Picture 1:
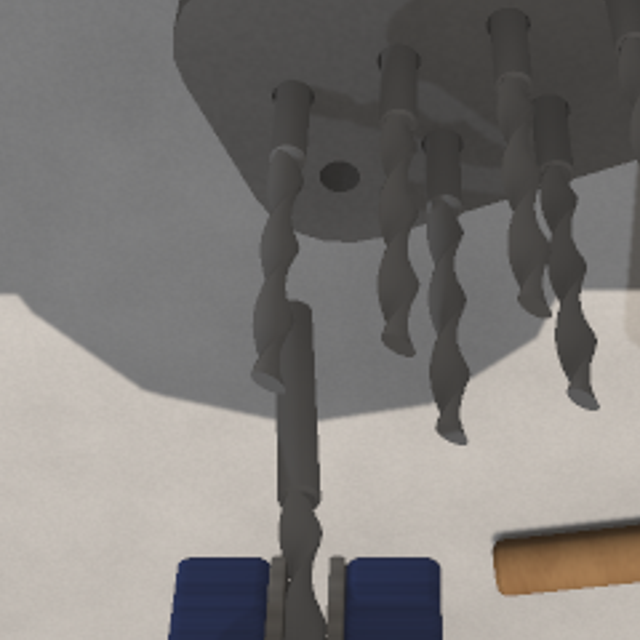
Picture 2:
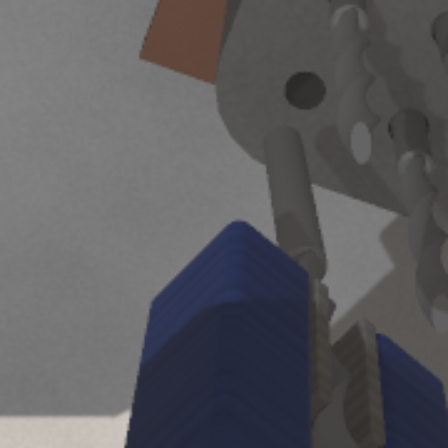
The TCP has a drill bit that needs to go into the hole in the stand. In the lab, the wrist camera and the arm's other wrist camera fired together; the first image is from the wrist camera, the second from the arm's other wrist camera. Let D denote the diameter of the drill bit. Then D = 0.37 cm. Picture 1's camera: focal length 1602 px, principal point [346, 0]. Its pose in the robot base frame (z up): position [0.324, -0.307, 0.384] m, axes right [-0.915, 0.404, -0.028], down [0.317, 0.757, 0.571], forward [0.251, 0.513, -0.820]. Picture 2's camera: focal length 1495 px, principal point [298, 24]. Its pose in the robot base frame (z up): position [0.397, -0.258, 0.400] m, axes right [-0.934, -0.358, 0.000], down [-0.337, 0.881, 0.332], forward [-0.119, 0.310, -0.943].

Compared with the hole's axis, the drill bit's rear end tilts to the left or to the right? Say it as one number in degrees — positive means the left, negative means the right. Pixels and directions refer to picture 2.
-5.0

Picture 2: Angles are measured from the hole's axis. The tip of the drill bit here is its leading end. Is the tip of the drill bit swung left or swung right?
It's swung left.

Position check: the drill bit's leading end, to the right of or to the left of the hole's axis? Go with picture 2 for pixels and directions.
Left

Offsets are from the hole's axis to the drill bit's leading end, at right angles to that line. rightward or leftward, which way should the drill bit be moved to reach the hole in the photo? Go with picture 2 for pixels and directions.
rightward

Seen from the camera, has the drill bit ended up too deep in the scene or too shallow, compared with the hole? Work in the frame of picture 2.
Too shallow

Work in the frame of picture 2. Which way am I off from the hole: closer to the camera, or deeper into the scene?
Closer to the camera.

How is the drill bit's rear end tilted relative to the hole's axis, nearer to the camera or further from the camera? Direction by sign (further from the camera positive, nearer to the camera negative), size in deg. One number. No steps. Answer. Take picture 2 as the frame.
1.4

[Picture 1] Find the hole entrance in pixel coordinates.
[339, 176]

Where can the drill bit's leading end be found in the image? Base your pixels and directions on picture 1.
[293, 311]

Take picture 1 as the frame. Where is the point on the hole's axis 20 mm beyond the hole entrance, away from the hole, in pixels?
[333, 310]

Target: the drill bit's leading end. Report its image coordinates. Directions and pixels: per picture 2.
[282, 141]

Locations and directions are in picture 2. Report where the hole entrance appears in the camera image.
[305, 90]

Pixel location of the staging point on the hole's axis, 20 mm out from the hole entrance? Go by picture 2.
[306, 169]

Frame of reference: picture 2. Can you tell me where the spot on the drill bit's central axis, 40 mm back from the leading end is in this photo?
[326, 391]

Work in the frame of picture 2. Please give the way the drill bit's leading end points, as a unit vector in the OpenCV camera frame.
[-0.09, -0.35, 0.93]

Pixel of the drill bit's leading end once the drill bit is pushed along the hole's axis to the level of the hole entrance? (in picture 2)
[284, 61]

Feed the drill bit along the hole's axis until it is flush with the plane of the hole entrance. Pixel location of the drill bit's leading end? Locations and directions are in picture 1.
[303, 170]

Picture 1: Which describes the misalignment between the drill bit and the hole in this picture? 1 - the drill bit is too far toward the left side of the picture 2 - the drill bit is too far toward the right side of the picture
1

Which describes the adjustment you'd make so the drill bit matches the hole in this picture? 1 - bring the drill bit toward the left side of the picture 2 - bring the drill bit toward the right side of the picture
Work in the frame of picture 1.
2

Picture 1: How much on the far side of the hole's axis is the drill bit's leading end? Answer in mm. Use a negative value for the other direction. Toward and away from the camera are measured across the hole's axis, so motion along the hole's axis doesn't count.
-0.5
